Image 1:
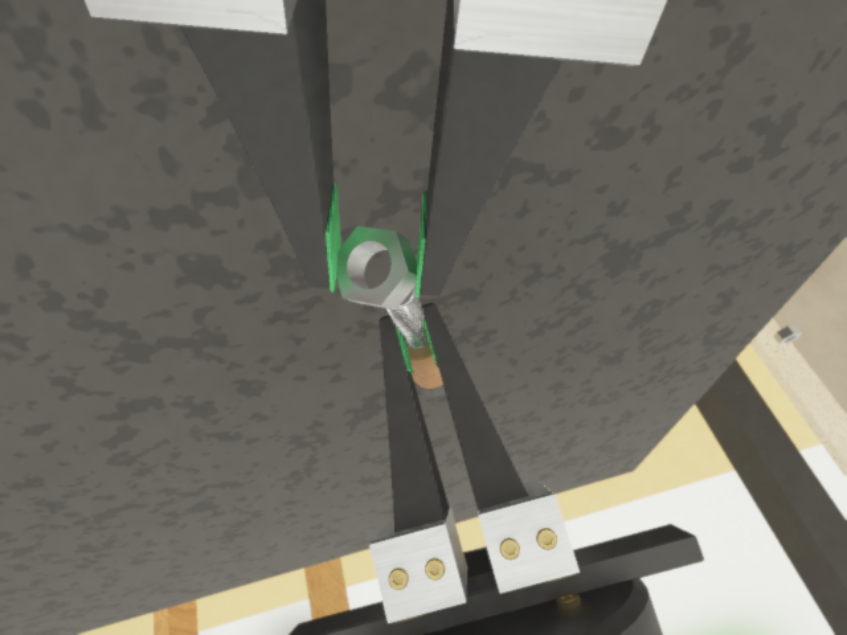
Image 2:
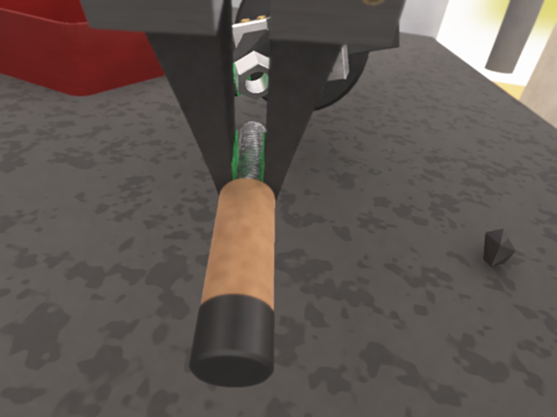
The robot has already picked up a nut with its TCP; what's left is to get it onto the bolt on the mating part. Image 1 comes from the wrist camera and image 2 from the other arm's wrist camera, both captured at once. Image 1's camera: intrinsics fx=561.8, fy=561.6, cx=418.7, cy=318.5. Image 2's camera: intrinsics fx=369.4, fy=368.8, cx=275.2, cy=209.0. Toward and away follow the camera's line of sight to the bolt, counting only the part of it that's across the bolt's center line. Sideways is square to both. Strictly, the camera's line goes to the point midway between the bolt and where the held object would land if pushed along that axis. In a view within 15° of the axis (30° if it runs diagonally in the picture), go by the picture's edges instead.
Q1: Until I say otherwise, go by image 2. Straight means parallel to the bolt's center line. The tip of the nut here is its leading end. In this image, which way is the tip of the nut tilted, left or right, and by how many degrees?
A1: Right, 16 degrees
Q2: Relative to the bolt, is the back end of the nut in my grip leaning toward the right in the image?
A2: No
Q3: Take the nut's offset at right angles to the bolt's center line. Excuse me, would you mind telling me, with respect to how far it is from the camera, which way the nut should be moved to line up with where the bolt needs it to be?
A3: Farther from the camera
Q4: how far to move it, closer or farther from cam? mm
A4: farther, 5.9 mm
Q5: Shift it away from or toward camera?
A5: Away
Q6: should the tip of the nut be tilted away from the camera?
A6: no
